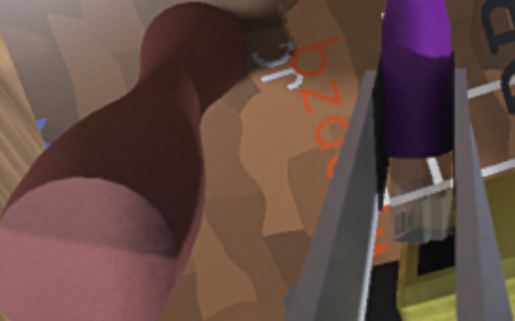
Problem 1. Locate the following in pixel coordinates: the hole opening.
(436, 250)

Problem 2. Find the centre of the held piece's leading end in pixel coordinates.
(420, 235)

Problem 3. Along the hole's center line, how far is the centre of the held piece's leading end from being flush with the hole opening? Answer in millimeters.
4 mm

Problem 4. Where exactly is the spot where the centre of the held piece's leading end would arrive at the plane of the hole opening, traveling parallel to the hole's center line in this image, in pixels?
(427, 253)

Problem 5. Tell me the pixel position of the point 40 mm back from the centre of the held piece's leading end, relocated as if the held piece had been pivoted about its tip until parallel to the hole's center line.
(348, 44)

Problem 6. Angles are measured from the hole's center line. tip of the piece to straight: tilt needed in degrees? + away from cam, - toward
+16.8°

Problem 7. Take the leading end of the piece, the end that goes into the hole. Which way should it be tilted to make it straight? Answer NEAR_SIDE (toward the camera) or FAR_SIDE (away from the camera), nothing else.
FAR_SIDE

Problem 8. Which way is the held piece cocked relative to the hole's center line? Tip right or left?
left

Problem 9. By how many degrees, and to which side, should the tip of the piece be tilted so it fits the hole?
20.0° to the right

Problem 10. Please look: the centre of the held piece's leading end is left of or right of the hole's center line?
left

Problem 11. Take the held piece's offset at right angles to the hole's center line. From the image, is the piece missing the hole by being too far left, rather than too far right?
Yes

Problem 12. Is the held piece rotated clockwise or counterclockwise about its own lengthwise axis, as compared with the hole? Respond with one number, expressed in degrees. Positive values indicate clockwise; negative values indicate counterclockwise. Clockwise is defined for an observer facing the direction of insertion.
19.0
